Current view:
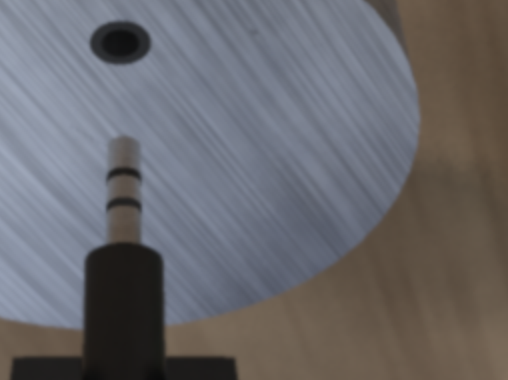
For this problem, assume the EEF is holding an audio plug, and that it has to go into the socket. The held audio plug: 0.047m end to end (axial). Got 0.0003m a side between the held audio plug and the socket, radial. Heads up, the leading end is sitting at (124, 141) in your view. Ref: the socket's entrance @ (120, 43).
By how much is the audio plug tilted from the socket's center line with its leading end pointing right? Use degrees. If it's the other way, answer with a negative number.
1
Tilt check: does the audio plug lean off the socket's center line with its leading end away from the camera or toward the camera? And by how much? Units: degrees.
7° toward
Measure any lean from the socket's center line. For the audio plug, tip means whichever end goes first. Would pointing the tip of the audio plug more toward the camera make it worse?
Yes
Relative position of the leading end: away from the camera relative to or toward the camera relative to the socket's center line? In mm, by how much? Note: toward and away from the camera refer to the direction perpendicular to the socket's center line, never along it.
3.3 mm away
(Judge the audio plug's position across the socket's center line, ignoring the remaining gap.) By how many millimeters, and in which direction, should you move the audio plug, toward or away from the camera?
3.3 mm toward the camera
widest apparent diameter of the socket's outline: 39 px
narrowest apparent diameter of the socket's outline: 27 px
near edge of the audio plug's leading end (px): (123, 135)
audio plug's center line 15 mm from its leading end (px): (124, 271)
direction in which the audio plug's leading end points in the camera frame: [0.00, -0.75, 0.66]
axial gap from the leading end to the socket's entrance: 11.1 mm
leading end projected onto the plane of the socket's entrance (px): (122, 64)
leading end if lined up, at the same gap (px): (121, 119)
